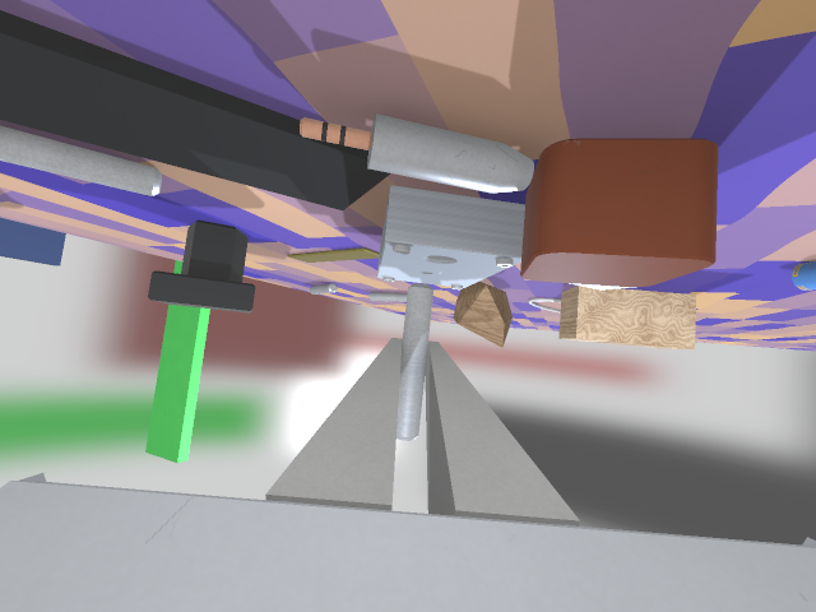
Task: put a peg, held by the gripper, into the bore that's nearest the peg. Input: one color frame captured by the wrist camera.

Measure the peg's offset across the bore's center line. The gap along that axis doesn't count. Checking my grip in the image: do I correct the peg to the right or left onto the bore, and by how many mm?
Right, 6 mm
